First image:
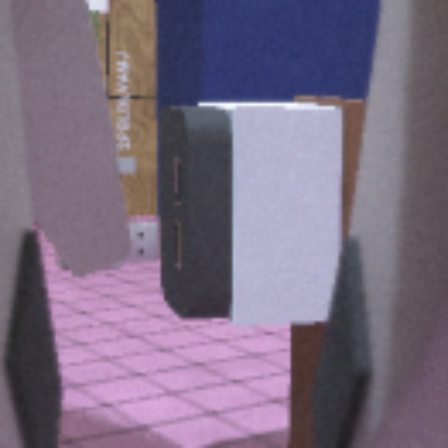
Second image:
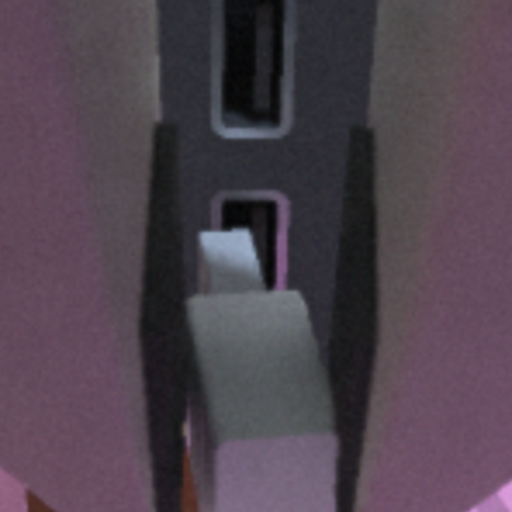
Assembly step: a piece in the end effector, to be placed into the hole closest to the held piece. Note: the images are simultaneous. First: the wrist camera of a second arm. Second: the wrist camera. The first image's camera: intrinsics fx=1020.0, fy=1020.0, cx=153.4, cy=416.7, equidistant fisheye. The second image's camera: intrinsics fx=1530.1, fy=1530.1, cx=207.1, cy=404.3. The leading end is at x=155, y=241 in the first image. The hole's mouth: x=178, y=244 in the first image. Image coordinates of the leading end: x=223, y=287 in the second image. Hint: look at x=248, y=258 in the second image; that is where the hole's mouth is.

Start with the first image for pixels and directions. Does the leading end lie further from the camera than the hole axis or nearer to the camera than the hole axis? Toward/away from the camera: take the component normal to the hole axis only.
Further
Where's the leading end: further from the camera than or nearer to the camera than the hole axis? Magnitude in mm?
2.0 mm further
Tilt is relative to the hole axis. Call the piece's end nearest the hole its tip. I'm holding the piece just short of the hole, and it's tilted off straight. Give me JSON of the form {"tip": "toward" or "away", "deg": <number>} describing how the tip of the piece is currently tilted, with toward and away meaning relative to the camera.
{"tip": "away", "deg": 9}
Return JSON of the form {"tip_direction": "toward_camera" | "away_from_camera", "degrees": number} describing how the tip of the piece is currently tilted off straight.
{"tip_direction": "away_from_camera", "degrees": 9}
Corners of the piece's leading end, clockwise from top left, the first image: x=153, y=221, x=158, y=223, x=158, y=261, x=153, y=259
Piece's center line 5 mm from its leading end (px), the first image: x=140, y=242
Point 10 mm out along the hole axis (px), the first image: x=146, y=246
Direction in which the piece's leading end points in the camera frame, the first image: [0.94, -0.11, 0.33]
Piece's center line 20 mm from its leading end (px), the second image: x=255, y=420
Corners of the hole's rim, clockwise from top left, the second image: x=221, y=198, x=278, y=199, x=274, y=315, x=220, y=314
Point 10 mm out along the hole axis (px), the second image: x=246, y=317
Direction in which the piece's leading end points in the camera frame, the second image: [-0.12, -0.59, 0.80]
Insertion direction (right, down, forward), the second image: [0.04, -0.60, 0.80]
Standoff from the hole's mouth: 6.8 mm
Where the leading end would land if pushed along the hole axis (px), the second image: x=225, y=248
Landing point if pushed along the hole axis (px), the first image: x=176, y=240
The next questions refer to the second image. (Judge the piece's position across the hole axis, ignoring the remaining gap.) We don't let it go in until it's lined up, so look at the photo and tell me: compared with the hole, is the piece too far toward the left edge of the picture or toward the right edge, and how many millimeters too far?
Toward the left edge, 2.2 mm
